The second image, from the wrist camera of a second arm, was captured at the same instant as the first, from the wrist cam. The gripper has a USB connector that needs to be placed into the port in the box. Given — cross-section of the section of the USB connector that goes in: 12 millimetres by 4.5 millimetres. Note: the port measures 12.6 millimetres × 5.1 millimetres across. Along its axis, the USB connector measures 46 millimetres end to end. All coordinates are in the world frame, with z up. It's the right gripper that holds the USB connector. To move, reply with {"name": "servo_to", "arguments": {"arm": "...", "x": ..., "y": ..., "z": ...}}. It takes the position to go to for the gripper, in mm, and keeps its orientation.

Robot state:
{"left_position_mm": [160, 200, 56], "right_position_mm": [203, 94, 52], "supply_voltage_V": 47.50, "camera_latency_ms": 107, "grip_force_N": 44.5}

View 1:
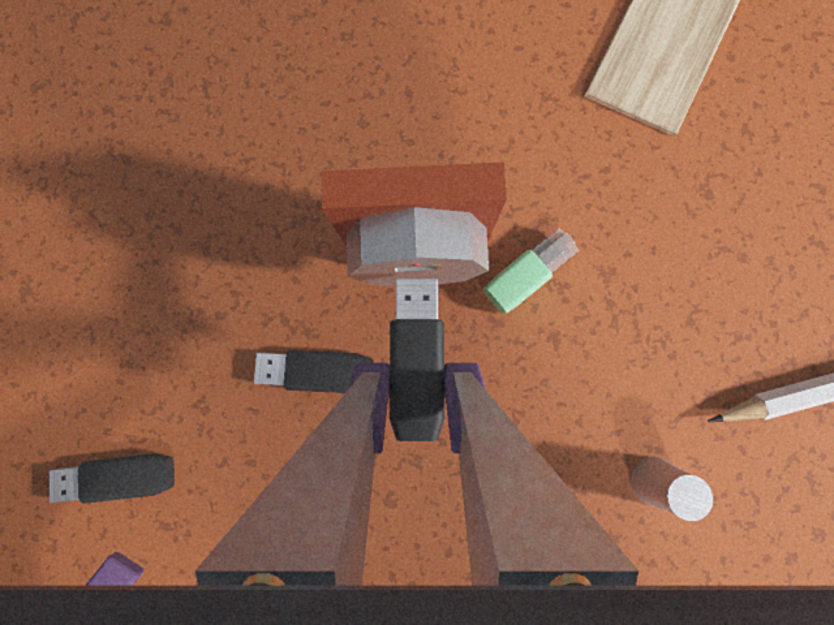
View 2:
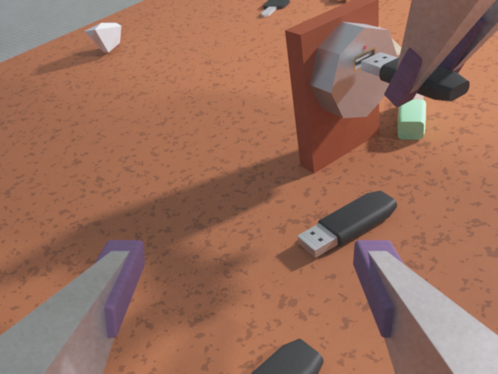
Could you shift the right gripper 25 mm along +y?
{"name": "servo_to", "arguments": {"arm": "right", "x": 203, "y": 119, "z": 52}}

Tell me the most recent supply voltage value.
47.50 V
